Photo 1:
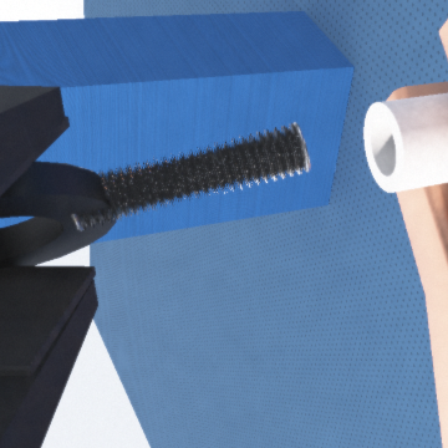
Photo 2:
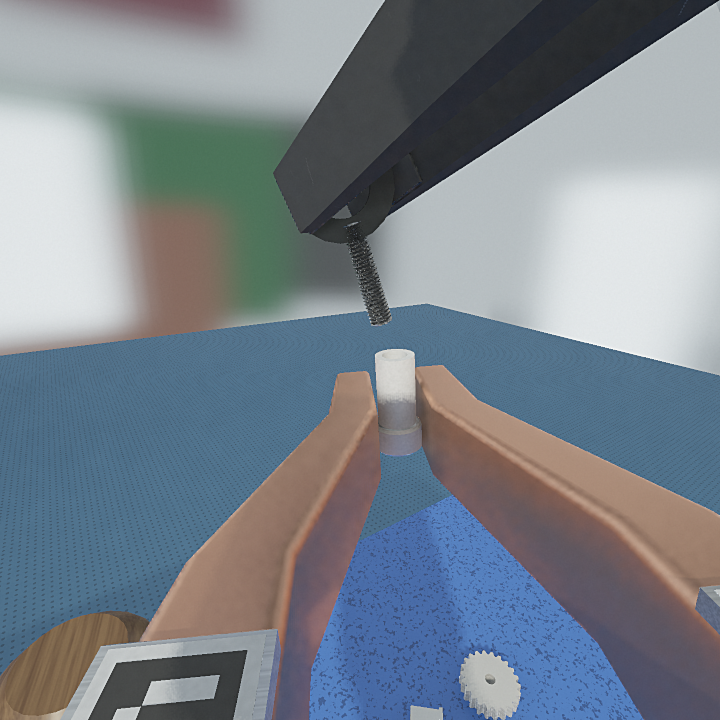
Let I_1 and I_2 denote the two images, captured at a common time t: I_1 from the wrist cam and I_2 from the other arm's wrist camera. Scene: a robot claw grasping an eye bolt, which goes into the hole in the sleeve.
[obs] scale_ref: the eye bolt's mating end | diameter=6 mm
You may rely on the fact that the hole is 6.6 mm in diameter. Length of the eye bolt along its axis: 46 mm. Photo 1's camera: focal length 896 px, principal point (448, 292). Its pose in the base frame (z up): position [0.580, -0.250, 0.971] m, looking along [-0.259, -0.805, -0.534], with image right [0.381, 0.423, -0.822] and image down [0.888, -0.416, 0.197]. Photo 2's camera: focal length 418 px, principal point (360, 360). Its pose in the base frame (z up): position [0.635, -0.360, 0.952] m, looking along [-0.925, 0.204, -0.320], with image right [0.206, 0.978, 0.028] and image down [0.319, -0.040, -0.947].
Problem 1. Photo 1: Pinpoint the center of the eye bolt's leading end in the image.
(303, 146)
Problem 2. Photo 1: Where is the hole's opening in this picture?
(383, 147)
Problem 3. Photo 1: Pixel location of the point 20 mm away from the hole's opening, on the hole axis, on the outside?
(211, 175)
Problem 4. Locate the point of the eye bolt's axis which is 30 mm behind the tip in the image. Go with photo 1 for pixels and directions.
(28, 215)
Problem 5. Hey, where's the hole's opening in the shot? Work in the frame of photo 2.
(394, 354)
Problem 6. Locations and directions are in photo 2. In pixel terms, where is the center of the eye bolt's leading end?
(381, 322)
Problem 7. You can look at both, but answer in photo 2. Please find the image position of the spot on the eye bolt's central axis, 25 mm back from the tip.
(352, 226)
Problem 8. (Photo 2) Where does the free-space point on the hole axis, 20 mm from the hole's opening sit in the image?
(391, 277)
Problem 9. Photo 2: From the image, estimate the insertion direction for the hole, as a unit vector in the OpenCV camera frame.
[0.06, 0.95, 0.32]
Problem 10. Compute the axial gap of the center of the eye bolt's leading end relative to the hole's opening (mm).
8 mm
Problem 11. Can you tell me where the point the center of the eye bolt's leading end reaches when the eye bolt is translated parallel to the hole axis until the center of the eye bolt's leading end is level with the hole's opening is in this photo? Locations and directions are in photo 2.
(383, 352)
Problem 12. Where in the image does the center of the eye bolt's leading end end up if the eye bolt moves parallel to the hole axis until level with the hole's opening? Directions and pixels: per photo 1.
(369, 137)
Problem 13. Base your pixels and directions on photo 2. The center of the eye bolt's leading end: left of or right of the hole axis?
left
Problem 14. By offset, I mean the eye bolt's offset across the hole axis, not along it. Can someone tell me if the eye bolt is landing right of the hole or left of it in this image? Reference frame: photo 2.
It's landing left of it.
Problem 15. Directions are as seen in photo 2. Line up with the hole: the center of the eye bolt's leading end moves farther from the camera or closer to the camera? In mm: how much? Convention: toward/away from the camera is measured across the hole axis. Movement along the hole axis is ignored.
closer, 2 mm
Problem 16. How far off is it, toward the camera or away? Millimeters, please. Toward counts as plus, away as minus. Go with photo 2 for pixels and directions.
-2 mm
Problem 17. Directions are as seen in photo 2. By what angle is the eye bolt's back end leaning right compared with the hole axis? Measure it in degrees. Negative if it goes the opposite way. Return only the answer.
-14
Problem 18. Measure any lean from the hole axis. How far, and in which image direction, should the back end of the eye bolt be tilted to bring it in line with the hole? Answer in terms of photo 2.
14° to the right
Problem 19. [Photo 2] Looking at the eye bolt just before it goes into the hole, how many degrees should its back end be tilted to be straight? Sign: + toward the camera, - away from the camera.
-2°
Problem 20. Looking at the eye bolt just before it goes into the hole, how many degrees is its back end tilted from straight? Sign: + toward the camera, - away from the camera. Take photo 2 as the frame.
+2°
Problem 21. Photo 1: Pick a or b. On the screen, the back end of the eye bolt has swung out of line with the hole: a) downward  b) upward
a
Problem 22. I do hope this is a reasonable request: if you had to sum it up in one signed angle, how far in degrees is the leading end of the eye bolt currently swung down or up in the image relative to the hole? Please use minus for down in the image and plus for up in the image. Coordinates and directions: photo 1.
+5°
